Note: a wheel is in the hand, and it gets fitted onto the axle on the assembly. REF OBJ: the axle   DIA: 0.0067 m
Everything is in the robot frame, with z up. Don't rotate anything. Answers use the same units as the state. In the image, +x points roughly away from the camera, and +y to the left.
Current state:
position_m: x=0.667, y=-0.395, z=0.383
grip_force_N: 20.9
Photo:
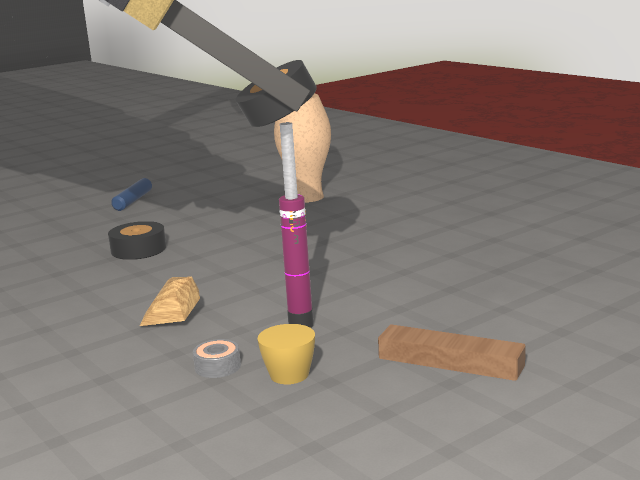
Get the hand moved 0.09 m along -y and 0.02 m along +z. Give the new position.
x=0.667, y=-0.485, z=0.403
